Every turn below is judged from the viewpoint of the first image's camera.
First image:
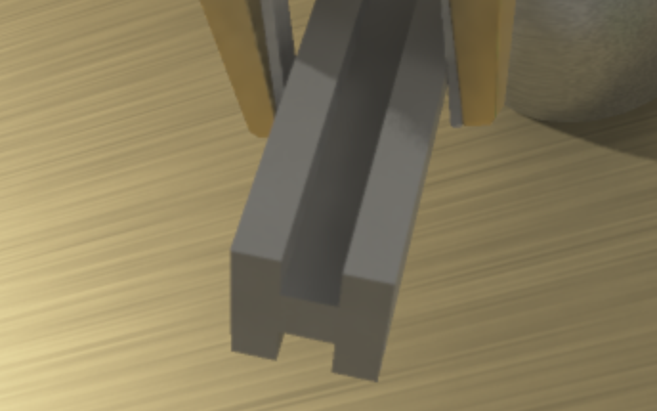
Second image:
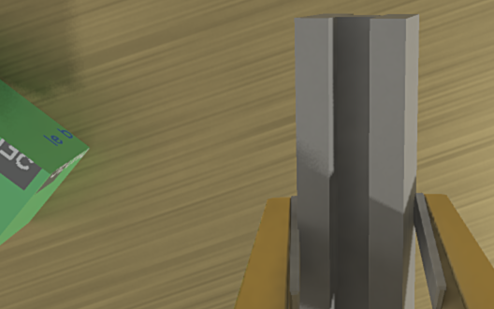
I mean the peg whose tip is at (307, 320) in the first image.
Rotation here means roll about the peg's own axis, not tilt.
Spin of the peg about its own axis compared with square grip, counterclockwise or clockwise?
Clockwise
